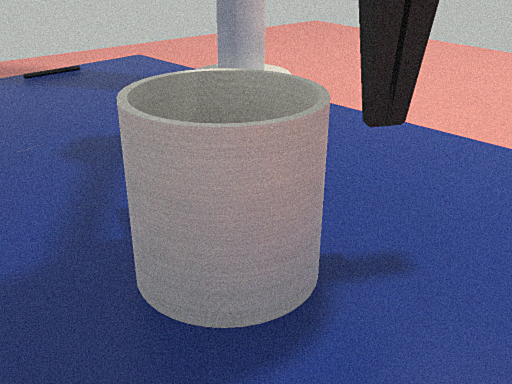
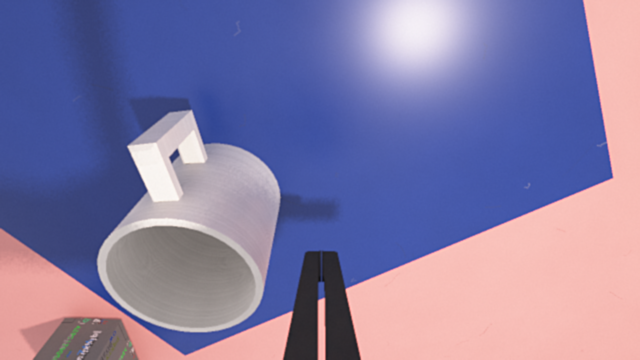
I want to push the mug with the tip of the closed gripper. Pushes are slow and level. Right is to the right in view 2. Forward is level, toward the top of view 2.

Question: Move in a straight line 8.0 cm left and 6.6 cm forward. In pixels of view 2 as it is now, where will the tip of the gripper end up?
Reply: (127, 135)

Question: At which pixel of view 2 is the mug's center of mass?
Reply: (207, 216)

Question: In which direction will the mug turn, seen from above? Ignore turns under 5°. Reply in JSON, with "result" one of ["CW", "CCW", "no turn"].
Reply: {"result": "CCW"}

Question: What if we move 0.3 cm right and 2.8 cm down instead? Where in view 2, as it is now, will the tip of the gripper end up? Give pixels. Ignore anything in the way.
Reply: (326, 220)

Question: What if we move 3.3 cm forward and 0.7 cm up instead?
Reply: (321, 210)
